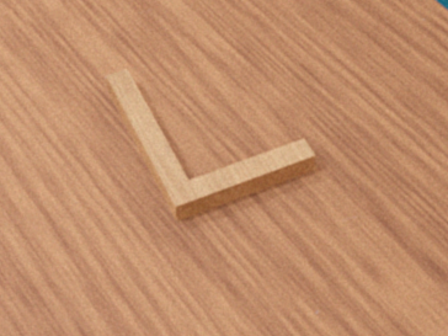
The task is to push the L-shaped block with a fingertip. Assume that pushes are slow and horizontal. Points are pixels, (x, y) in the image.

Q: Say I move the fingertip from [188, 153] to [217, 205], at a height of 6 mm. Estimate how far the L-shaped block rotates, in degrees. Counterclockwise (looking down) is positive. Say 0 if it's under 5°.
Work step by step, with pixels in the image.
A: In the image, it goes mostly down.
The center of mass is at [190, 154].
The push's line passes through the center of mass.
Pushing down, through the center of mass, slides it with almost no turn.
Answer: 0
